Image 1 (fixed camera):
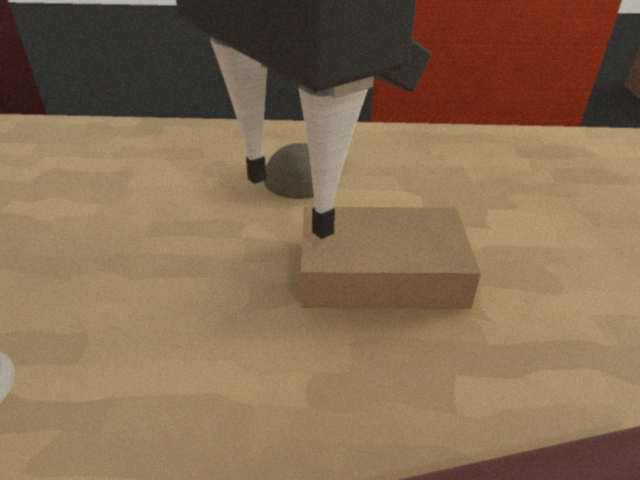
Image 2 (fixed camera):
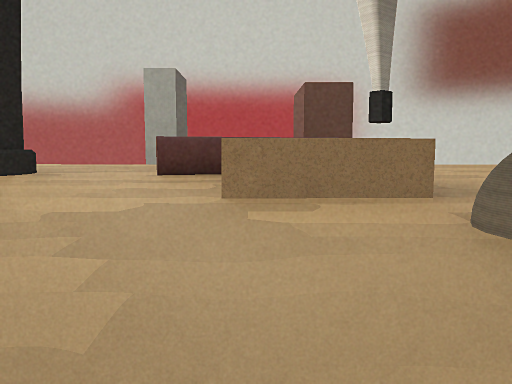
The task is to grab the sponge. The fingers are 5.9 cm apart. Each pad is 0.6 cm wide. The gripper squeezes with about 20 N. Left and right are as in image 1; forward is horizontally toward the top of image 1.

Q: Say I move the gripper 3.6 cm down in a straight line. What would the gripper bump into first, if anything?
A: The sponge
